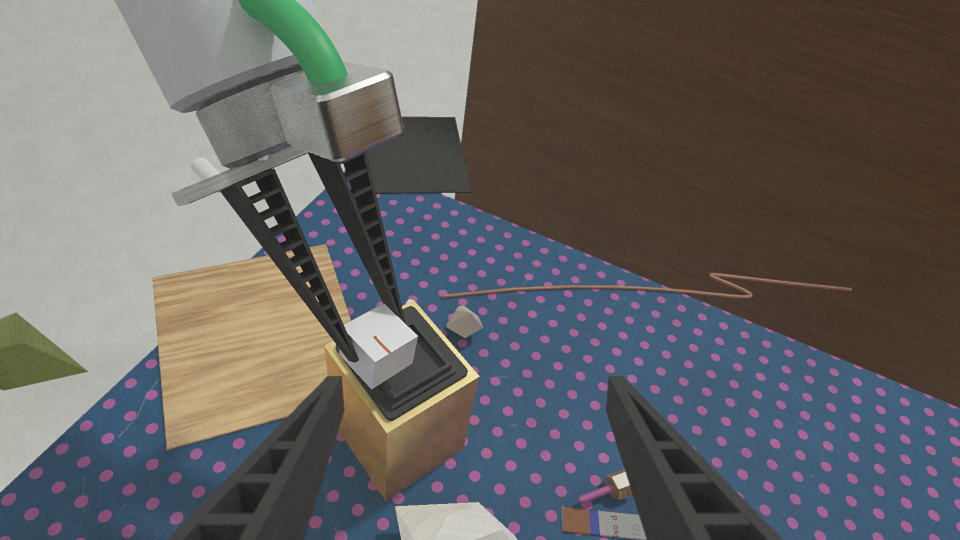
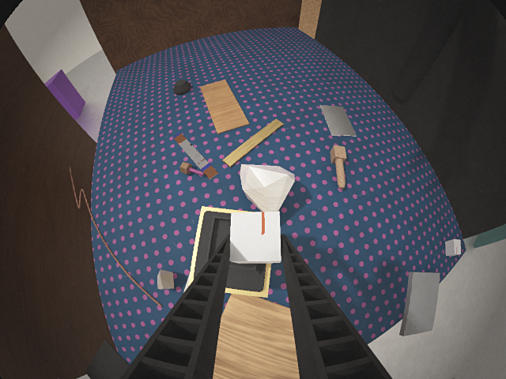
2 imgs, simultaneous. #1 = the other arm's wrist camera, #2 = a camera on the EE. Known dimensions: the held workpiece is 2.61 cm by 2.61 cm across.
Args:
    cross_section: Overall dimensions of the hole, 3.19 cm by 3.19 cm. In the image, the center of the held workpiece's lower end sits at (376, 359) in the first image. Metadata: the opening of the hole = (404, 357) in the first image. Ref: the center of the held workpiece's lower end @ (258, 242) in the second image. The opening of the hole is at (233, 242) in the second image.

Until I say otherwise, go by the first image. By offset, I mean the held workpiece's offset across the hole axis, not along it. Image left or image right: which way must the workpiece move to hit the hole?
Image right
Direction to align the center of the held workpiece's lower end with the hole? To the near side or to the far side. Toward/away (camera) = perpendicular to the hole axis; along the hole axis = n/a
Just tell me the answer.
far side
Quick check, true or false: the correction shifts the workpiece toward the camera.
False
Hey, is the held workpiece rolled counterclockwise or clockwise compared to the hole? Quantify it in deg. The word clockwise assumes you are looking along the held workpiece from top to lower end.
6° counterclockwise
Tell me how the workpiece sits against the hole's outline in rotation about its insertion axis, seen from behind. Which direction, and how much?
Counterclockwise, 6 degrees
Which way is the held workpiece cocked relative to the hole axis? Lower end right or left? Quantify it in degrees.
5° left
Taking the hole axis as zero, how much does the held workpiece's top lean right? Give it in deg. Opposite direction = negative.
5
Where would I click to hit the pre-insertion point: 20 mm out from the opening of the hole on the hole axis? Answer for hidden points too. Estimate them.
(405, 334)
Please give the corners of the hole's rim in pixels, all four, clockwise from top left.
(362, 350), (412, 323), (446, 364), (395, 393)
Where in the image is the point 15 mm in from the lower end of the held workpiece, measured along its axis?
(378, 340)
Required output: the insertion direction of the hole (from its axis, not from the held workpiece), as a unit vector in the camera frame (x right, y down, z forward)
[-0.11, 0.66, 0.74]
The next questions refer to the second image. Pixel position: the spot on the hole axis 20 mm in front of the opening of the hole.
(229, 237)
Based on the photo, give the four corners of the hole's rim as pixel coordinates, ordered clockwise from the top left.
(214, 217), (258, 222), (253, 267), (207, 261)
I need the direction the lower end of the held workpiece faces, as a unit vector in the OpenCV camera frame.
[0.10, 0.35, 0.93]
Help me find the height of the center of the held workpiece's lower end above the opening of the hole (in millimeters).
12.9
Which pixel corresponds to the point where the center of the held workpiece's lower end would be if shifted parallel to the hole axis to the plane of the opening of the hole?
(258, 245)
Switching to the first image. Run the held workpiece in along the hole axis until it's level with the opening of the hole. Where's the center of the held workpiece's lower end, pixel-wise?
(376, 372)
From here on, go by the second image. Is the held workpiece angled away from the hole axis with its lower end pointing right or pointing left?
right
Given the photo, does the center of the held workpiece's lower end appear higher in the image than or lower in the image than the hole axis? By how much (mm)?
1.9 mm lower
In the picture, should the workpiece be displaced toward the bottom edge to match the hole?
No
